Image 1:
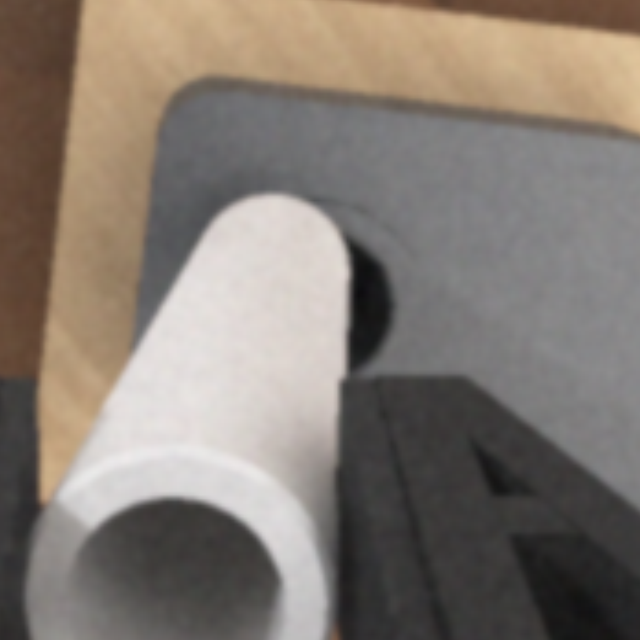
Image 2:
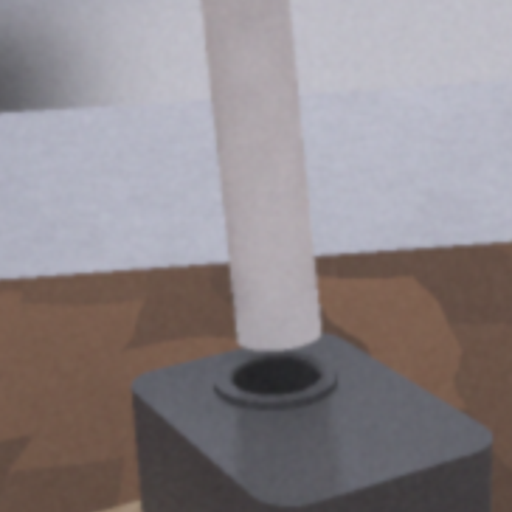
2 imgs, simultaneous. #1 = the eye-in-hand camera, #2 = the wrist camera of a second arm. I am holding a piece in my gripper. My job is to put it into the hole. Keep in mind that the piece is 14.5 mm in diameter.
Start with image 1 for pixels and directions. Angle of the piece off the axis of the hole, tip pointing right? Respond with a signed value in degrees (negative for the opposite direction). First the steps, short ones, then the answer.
Tip at (271, 271)
50 mm back along its center line: (240, 378)
If it were straight, that would be at (309, 379)
The difference has a component of 68.9 px left
At about 14.32 px/mm, that's 68.9 / 14.32 = 4.8 mm
Its back end leans asin(4.8 / 50) = 6° that way, so its tip points right
So: 6
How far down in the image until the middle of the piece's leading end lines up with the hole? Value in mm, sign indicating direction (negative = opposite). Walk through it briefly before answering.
Tip at (271, 271), hole at (315, 308)
Gap along the axis ≈ 4.6 mm
Pushed straight in, it lands at (269, 264)
Its miss has a component of 44.5 px up in the image
Scale that way ≈ 10.16 px/mm
Offset = 44.5 / 10.16 = 4.4 mm
So: 4.4
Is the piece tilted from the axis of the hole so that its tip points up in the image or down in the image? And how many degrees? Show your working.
Tip at (271, 271)
50 mm back along its center line: (240, 378)
If it were straight, that would be at (309, 379)
The difference has a component of 0.2 px down in the image
At about 14.02 px/mm, that's 0.2 / 14.02 = 0.0 mm
Its back end leans asin(0.0 / 50) = 0° that way
So: 0°
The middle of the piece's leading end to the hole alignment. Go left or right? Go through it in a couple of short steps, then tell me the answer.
Tip at (271, 271), hole at (315, 308)
Gap along the axis ≈ 4.6 mm
Pushed straight in, it lands at (269, 264)
Its miss has a component of 46.2 px left
Scale that way ≈ 10.28 px/mm
Offset = 46.2 / 10.28 = 4.5 mm
So: Right
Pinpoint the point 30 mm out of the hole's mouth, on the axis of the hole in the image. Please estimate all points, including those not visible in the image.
(342, 370)
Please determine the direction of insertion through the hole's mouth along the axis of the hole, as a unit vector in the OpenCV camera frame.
[0.00, -0.18, 0.98]
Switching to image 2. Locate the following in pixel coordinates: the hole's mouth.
(275, 375)
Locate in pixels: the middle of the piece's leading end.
(279, 336)
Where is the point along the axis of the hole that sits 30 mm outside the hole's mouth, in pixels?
(267, 207)
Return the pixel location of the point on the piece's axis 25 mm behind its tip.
(265, 196)
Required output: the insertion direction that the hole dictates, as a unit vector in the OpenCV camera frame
[0.04, 0.94, 0.34]
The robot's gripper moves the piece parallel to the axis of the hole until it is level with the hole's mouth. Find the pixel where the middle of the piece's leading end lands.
(280, 360)
